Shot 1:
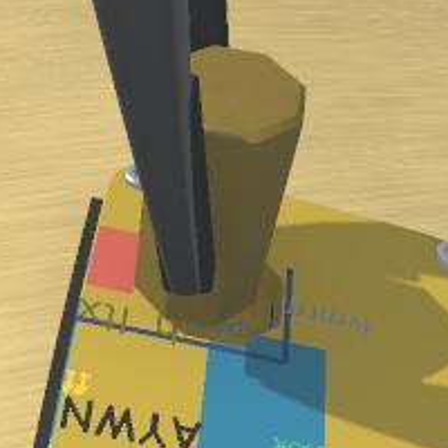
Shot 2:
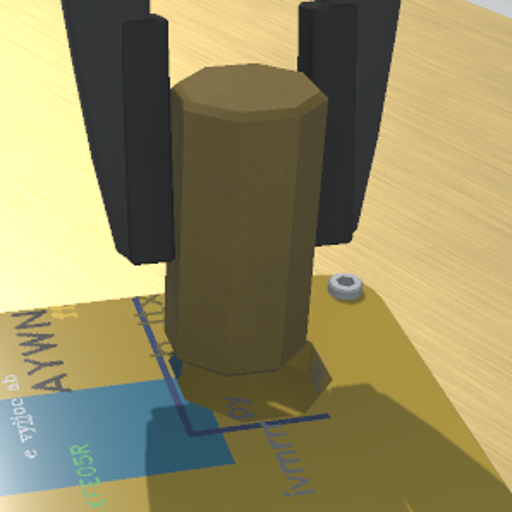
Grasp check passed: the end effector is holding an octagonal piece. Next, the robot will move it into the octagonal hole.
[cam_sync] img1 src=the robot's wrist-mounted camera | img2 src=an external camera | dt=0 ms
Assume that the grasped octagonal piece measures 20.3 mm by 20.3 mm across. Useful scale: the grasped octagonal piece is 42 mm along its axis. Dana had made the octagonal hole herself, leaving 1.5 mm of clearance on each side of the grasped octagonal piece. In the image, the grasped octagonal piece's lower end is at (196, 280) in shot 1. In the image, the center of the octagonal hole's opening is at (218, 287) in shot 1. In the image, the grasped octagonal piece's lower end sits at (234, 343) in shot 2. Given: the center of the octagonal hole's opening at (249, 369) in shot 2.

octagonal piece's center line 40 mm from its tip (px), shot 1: (231, 95)
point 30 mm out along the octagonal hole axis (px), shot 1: (268, 165)
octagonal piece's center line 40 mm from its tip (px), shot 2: (247, 97)
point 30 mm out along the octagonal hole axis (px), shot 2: (267, 203)
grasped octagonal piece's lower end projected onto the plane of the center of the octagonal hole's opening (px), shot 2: (232, 354)
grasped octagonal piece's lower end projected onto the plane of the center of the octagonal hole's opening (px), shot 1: (193, 288)
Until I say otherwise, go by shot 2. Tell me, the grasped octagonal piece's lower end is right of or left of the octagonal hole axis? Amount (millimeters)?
left, 3 mm
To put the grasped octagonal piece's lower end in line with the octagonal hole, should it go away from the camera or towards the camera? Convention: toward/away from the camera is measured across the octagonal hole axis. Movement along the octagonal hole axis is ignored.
towards
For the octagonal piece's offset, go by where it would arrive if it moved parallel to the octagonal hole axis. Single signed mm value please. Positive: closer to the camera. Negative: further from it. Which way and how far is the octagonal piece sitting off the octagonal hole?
-3
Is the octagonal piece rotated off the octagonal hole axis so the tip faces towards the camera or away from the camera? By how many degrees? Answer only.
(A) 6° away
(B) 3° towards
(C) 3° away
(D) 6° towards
D
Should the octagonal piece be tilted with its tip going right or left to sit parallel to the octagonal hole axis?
left
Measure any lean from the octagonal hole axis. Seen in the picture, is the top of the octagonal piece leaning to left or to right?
left
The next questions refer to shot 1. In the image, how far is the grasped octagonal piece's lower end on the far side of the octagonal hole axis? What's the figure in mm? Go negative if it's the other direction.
-2
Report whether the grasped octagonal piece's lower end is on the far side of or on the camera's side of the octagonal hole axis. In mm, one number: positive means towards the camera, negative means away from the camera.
2
